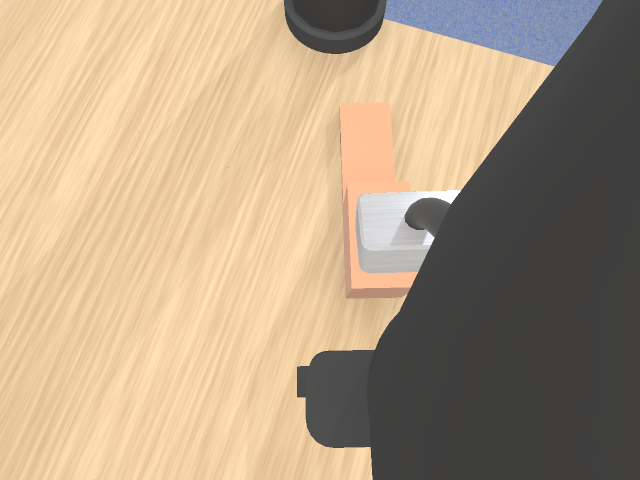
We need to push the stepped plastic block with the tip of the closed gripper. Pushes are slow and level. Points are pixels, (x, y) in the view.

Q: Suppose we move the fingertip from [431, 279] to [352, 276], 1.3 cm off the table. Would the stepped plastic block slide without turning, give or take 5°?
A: No.
